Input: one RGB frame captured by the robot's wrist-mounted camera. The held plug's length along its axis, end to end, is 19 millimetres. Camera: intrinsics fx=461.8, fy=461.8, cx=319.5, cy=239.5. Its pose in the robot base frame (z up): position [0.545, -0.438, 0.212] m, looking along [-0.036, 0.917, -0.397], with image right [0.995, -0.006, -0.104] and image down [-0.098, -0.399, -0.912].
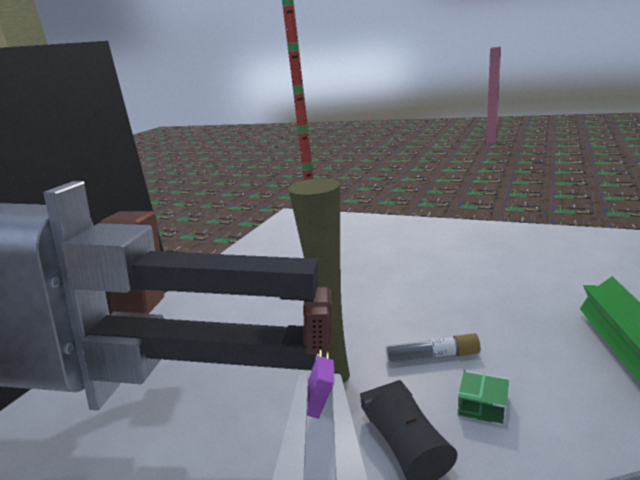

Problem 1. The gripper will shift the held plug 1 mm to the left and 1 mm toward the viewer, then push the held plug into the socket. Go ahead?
No. Twist the held plug 18.9° anticlockwise, as seen from its tail end. Then make that move, and guide it straight in.
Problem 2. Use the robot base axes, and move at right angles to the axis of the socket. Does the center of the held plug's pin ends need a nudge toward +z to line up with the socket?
yes
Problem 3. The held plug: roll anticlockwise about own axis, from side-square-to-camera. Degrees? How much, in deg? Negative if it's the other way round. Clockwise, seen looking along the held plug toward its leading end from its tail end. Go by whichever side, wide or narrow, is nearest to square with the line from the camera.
-18.6
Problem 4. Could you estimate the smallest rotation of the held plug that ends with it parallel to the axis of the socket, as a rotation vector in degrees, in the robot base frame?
[0, 0, 0]
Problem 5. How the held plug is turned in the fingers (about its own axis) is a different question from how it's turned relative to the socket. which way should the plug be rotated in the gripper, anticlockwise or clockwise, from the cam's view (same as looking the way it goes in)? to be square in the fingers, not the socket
anticlockwise
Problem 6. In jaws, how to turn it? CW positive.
-18.9°
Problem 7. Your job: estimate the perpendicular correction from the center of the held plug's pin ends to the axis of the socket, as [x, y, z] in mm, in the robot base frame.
[-0.4, 0.1, 1.2]
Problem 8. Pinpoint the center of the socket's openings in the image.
(317, 334)
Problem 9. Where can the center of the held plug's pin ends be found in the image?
(318, 365)
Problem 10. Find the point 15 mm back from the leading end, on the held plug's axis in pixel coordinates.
(318, 391)
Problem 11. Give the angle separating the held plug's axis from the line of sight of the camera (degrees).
35.2°
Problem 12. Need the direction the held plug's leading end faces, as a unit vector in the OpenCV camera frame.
[0.00, -0.34, 0.94]
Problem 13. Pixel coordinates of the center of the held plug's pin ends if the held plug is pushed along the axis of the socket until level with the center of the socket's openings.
(318, 337)
